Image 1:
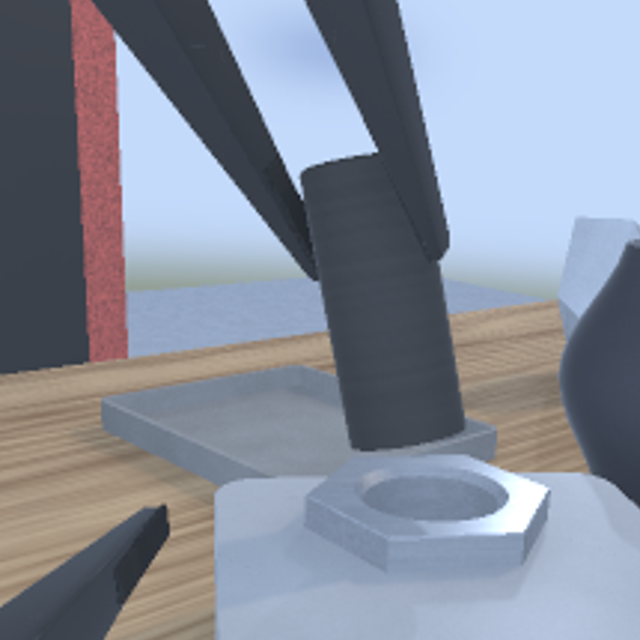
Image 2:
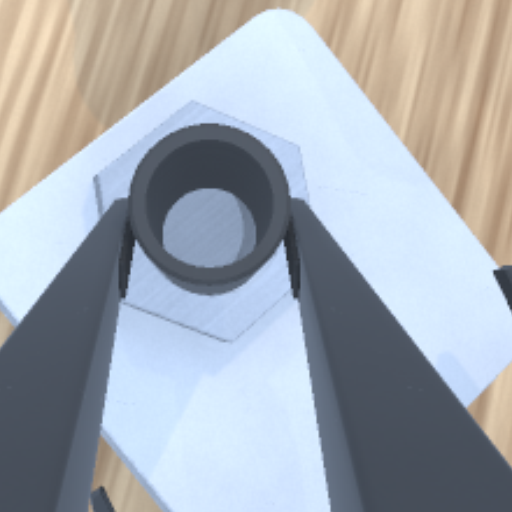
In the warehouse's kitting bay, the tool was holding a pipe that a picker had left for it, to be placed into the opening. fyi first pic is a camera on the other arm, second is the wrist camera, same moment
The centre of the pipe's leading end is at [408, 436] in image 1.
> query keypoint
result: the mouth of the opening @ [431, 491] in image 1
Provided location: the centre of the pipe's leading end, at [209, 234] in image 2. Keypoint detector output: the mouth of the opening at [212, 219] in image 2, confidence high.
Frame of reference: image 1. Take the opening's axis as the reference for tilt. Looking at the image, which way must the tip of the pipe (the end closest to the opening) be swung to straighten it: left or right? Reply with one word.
left
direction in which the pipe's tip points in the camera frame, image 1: [0.17, 0.97, 0.18]
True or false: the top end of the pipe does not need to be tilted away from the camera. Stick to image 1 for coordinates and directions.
True
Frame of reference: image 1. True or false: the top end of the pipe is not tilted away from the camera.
False
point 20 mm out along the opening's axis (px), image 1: [437, 398]
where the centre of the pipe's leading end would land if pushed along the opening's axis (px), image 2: [194, 238]
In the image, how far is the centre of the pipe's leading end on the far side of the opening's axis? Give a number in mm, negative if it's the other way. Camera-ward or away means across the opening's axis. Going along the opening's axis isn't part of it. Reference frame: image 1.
-2
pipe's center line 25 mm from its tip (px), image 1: [386, 313]
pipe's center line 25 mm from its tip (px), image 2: [209, 222]
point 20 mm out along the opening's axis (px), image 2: [239, 211]
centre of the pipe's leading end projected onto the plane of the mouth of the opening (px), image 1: [405, 492]
